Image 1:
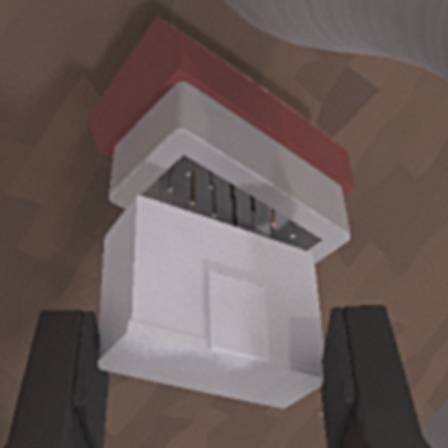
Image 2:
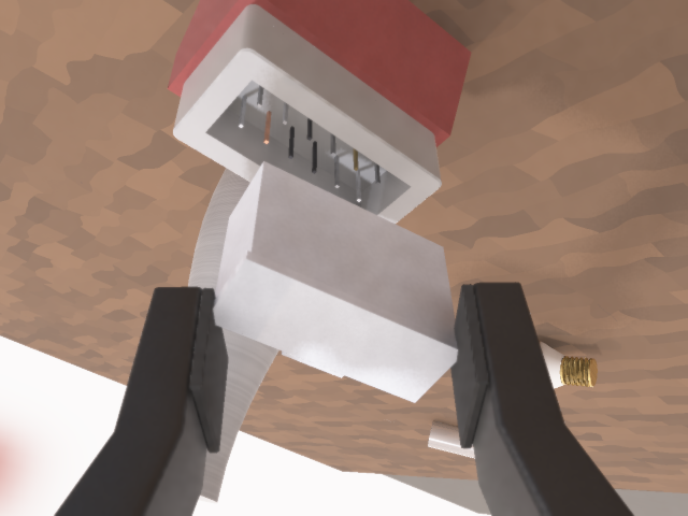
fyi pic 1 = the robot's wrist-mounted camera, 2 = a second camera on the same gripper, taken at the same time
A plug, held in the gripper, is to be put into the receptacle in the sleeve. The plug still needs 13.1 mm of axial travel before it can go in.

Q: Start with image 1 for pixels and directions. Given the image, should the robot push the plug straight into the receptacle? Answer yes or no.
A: No. Tilt the plug's rear end 7° towards the camera, pivoting on its leading end. Roll it 10° clockwise, as seen from its rear end. Move the plug 4.8 mm right and 6.9 mm away from the camera. Then slide it straight in.

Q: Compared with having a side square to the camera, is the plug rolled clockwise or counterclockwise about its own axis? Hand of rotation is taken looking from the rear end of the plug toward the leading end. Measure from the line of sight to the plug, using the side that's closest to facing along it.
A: Clockwise

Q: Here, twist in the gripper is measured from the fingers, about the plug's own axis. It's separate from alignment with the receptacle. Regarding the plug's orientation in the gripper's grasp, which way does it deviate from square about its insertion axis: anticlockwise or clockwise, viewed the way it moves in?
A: Clockwise

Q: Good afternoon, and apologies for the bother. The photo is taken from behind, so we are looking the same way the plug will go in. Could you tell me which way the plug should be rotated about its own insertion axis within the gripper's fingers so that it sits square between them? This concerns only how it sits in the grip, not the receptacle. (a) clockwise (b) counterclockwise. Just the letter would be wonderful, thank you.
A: b
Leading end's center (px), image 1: (211, 244)
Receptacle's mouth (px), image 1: (234, 218)
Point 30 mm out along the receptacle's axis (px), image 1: (239, 334)
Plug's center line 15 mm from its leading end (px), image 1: (213, 310)
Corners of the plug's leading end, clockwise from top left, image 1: (137, 193), (312, 252), (272, 286), (105, 235)
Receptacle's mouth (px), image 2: (311, 160)
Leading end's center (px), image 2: (338, 231)
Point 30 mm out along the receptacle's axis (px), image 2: (309, 272)
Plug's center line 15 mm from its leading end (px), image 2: (337, 283)
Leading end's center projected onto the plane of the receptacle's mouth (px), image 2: (337, 186)
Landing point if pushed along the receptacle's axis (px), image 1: (210, 196)

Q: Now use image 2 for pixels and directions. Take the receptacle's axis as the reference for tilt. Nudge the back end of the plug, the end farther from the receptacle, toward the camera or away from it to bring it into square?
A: Away from it

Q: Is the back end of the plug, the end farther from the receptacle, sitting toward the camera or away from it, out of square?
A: Toward the camera
